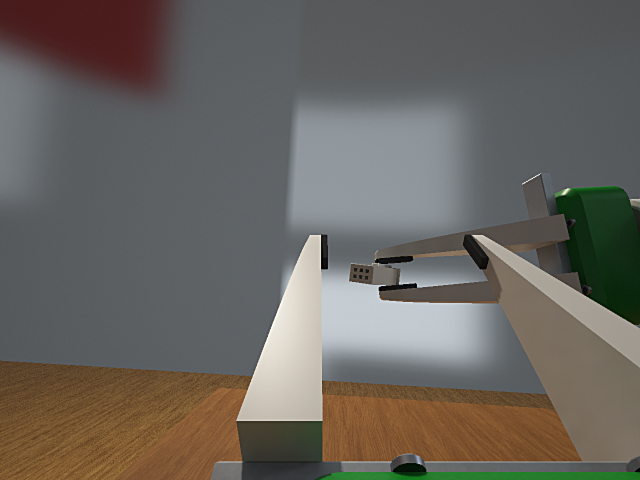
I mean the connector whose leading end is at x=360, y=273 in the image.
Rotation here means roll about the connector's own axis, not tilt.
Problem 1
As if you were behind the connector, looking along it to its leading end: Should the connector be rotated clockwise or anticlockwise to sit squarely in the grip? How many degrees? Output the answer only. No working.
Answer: 15.0° clockwise
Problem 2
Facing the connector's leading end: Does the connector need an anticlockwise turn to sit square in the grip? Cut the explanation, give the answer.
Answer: Yes
